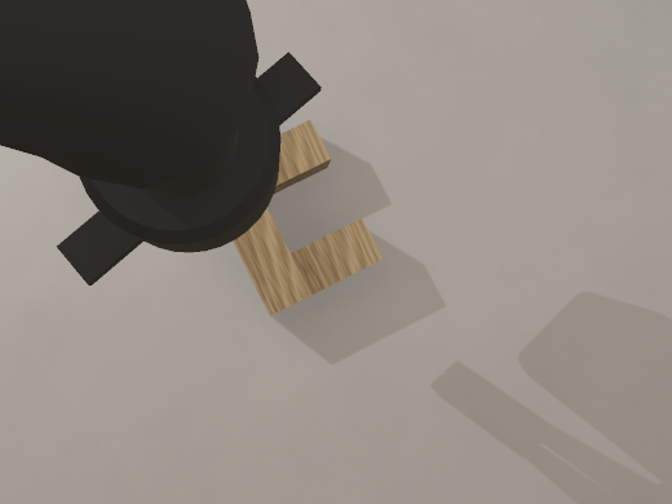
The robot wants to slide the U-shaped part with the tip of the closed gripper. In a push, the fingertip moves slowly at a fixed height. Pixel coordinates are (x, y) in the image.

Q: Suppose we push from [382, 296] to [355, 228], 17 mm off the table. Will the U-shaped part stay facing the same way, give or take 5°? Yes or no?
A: No
